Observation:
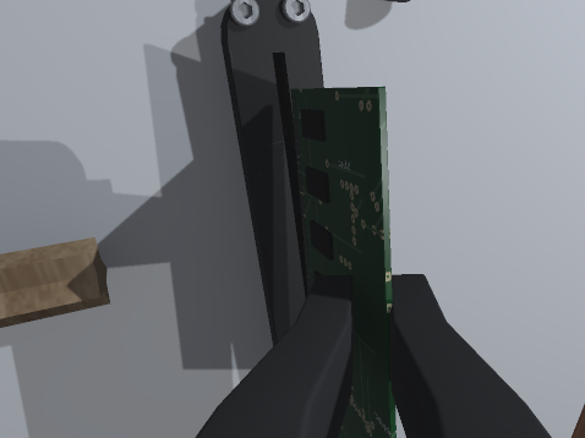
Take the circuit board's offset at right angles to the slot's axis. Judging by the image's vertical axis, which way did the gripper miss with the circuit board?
Down
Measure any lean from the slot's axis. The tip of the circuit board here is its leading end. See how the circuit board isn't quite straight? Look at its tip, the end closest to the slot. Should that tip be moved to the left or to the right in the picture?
Right
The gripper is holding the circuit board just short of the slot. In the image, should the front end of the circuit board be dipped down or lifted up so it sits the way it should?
up
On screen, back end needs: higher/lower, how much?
Lower, 5°
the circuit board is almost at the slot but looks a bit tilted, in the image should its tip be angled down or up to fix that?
its tip should be angled up.
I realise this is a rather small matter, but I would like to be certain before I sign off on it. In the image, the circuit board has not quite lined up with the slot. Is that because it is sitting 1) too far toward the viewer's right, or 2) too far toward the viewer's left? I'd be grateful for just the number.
2
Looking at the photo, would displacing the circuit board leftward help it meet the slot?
No
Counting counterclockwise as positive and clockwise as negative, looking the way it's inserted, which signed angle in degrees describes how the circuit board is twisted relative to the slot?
-4°
